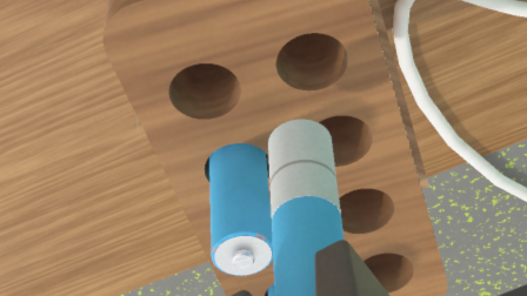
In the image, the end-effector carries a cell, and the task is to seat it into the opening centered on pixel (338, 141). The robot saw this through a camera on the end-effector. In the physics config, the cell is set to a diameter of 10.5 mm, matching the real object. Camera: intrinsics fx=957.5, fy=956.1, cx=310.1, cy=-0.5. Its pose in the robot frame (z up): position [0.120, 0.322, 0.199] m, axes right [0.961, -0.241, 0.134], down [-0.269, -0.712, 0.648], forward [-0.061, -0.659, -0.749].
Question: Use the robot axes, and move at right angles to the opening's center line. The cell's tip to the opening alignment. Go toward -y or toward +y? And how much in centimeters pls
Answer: -y, 1.3 cm

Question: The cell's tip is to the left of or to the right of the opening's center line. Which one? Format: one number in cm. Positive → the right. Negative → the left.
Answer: -0.7

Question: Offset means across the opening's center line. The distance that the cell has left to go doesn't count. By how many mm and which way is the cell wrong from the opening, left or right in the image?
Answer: 7 mm left

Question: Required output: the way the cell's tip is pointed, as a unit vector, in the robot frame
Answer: [0.04, -0.13, -0.99]

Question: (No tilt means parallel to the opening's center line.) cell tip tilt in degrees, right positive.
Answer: 2

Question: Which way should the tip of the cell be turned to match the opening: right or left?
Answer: Left

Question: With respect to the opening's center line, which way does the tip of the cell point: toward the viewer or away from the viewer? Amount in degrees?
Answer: 0°

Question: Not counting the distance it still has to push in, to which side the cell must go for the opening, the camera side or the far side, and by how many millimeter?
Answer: To the far side, 12 mm.

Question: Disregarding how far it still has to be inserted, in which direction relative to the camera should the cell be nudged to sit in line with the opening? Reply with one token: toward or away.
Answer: away
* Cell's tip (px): (299, 141)
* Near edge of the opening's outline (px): (335, 116)
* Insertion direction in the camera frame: [-0.10, -0.55, 0.83]
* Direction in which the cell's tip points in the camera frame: [-0.07, -0.56, 0.83]
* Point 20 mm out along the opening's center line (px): (354, 223)
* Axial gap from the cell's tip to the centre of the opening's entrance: 1.1 cm
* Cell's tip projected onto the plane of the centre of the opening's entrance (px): (293, 98)
